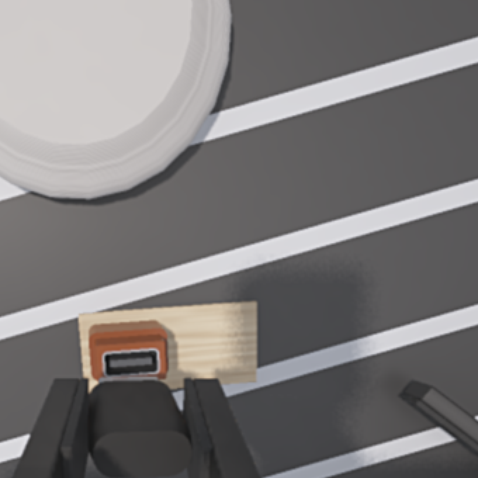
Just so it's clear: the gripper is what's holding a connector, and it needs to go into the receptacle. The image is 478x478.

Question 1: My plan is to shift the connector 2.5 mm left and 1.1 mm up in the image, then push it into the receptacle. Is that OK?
Not yet. That move goes the wrong way. Roll the connector 3 deg counterclockwise, as seen from its tail end. Shift the connector 2.5 mm right and 1.1 mm up in the image. Then guide it straight in.
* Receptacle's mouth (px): [131, 363]
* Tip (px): [128, 388]
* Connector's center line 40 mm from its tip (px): [140, 444]
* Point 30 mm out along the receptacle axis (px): [139, 390]
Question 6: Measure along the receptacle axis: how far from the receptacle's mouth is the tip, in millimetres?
Hard to tell when looking along the axis: about 21 to 40 mm. A look from the side would settle it.
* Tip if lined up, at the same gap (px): [137, 384]
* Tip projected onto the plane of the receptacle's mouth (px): [123, 366]
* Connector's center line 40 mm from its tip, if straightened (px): [140, 444]
